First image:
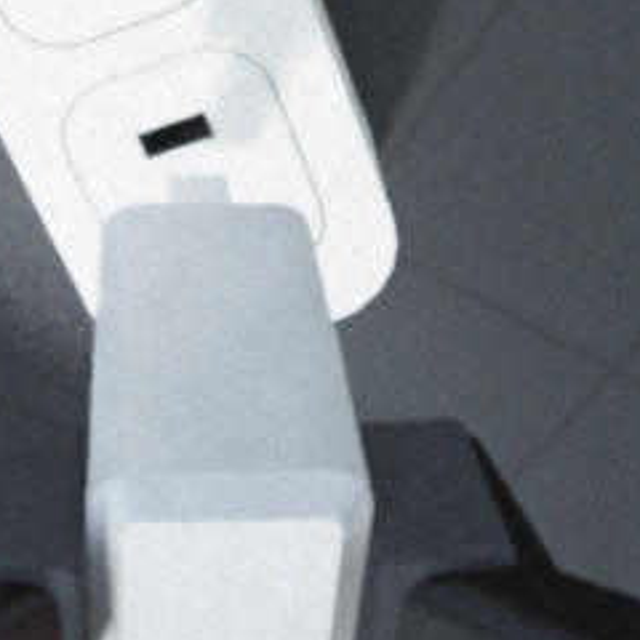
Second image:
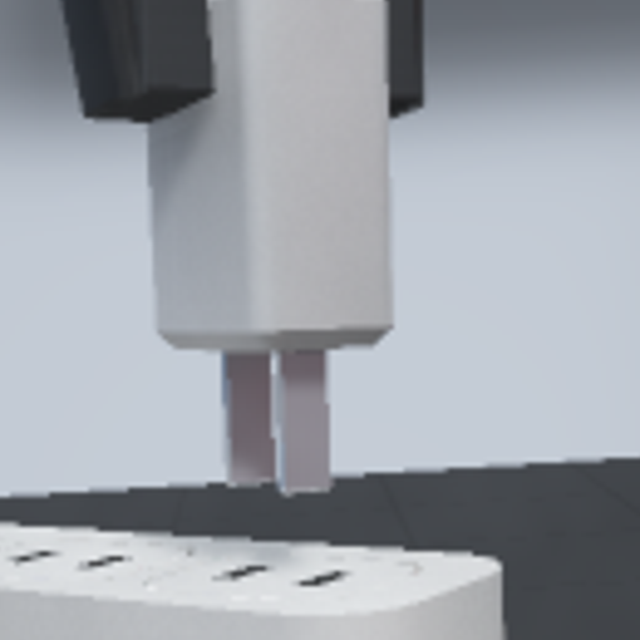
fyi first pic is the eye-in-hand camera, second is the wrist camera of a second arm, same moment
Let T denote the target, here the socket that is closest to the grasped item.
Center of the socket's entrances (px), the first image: (195, 181)
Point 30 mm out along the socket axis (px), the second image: (267, 328)
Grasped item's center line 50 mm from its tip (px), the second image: (261, 60)
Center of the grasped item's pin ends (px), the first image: (196, 231)
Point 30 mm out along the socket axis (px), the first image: (195, 337)
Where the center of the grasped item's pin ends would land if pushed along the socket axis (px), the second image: (283, 575)
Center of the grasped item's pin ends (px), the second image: (277, 487)
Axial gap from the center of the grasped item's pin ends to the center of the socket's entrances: 0.011 m

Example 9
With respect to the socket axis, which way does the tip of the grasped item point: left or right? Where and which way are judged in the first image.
Left
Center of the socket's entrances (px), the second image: (283, 575)

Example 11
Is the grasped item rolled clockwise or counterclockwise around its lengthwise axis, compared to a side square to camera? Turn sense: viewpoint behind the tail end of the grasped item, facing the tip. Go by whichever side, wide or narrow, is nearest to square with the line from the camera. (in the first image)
Clockwise
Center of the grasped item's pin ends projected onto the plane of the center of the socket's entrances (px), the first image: (196, 182)

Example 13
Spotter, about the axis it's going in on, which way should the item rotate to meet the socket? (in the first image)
Counterclockwise

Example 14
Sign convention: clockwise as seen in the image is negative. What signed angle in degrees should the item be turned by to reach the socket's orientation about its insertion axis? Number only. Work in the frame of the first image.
22.1

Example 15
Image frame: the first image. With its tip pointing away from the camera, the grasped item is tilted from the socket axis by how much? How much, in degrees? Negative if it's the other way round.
0.8
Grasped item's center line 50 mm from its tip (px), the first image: (220, 567)
